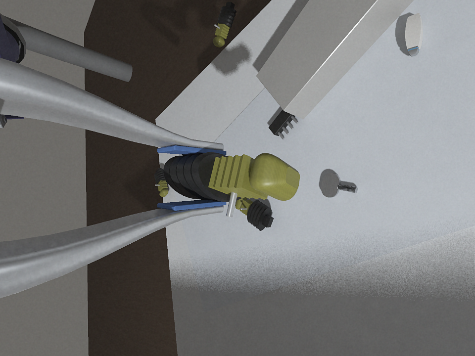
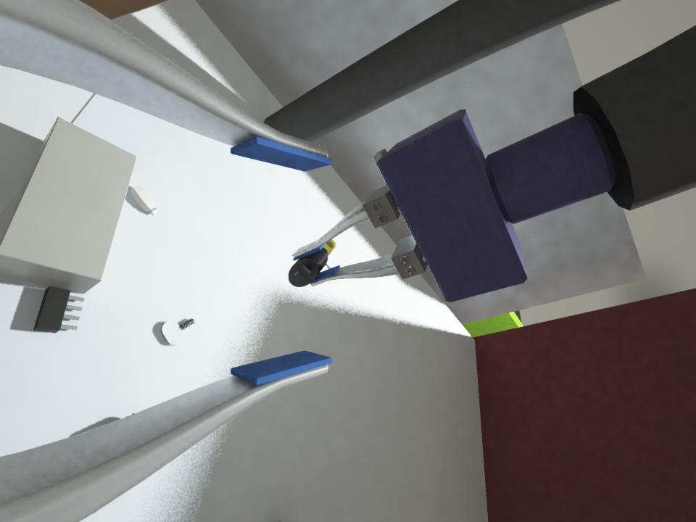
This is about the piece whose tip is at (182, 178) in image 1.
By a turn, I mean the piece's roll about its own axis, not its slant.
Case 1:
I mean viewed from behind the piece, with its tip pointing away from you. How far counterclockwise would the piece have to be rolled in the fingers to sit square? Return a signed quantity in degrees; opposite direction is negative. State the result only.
18
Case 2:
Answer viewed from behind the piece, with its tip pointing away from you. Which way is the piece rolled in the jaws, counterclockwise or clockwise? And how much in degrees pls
Clockwise, 18°
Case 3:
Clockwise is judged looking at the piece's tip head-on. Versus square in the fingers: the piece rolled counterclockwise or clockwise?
Counterclockwise
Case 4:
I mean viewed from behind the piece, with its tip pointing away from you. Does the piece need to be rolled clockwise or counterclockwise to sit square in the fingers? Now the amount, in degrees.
Counterclockwise, 18°
